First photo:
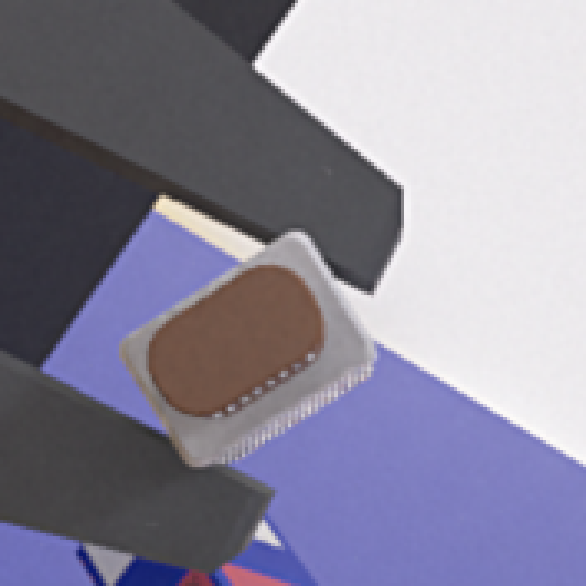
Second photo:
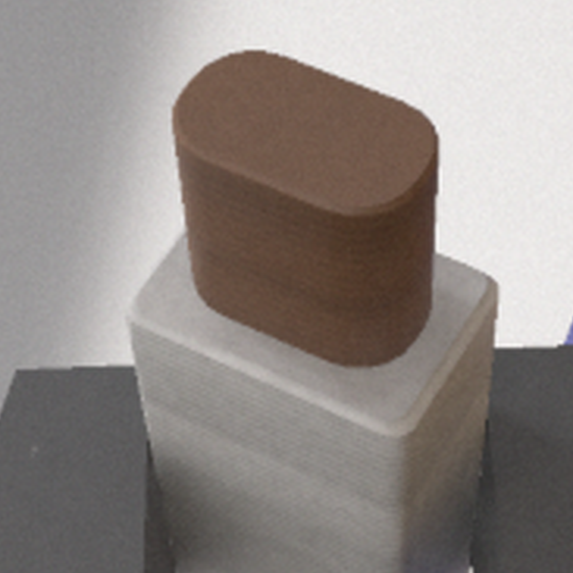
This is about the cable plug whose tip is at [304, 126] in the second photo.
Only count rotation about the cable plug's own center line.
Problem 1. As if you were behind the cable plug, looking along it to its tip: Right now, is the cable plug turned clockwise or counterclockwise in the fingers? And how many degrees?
Counterclockwise, 31°
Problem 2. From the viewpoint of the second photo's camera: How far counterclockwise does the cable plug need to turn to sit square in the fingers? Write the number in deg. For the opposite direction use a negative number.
31
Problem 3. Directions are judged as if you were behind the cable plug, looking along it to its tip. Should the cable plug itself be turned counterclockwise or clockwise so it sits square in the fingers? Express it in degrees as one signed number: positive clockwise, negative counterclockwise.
31
